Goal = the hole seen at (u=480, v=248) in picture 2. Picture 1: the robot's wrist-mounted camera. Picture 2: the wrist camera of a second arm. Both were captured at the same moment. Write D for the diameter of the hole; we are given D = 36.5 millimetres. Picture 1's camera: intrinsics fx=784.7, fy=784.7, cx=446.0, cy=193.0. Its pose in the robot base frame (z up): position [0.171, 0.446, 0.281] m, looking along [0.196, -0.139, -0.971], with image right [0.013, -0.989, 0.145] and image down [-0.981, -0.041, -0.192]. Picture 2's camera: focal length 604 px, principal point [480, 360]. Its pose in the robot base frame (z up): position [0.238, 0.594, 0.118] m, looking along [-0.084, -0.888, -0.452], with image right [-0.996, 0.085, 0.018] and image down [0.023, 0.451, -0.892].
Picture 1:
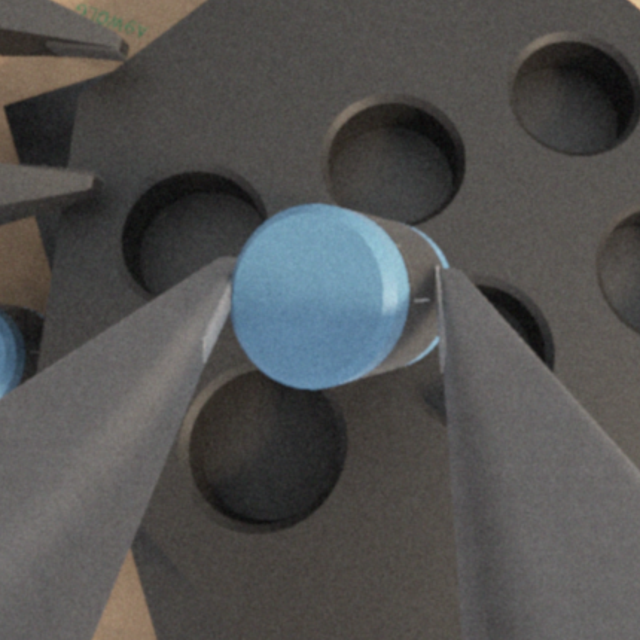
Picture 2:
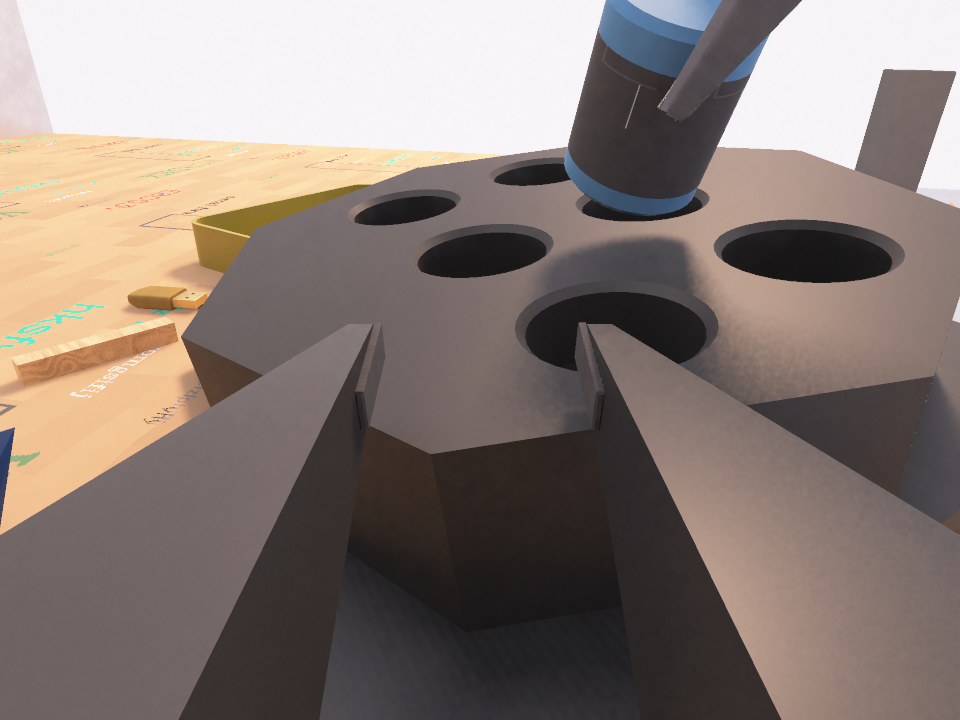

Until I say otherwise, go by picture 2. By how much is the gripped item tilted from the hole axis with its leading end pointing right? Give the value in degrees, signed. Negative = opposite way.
-15
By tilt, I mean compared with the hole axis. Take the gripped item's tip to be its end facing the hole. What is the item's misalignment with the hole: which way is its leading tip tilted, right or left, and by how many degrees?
Left, 15 degrees
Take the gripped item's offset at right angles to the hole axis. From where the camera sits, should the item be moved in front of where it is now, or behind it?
in front
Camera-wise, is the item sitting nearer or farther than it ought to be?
farther
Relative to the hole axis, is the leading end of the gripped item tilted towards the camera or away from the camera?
away
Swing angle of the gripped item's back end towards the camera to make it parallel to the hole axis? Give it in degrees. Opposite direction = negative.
-19
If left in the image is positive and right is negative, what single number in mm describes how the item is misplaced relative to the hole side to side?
-41 mm
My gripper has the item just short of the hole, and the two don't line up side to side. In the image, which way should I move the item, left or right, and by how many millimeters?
Left, 41 mm
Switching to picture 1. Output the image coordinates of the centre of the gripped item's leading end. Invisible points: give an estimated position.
[385, 294]
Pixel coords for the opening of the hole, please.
[393, 159]
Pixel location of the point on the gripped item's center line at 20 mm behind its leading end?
[354, 294]
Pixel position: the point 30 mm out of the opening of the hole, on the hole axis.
[396, 113]
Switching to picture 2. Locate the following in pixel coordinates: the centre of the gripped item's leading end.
[627, 179]
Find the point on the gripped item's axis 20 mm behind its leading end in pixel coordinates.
[653, 107]
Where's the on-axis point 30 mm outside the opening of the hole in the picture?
[467, 136]
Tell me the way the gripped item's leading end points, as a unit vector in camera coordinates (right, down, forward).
[-0.12, 0.63, 0.77]
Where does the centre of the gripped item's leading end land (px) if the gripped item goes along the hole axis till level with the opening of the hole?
[626, 229]
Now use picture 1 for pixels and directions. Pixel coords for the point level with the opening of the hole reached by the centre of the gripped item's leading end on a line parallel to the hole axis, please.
[385, 305]
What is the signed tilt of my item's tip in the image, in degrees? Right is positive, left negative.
20°
